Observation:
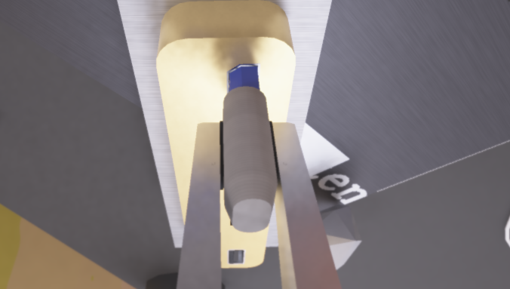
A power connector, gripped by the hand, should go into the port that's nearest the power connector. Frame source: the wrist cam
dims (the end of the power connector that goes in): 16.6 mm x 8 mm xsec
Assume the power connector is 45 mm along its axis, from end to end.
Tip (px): (242, 87)
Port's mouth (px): (242, 86)
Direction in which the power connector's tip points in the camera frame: [0.00, -0.71, 0.71]
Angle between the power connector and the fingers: 5 degrees
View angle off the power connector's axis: 41 degrees

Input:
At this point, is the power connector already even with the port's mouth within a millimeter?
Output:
Yes
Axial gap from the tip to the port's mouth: 0.8 mm
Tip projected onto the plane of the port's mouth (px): (242, 85)

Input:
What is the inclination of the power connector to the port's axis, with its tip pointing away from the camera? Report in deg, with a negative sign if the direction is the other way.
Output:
5

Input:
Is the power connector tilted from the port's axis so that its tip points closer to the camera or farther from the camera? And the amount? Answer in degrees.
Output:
Farther, 5 degrees

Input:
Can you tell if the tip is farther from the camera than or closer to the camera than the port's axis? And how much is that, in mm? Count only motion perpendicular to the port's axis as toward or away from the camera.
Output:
Closer, 0.2 mm

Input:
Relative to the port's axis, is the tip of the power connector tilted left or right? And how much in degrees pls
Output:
0 degrees
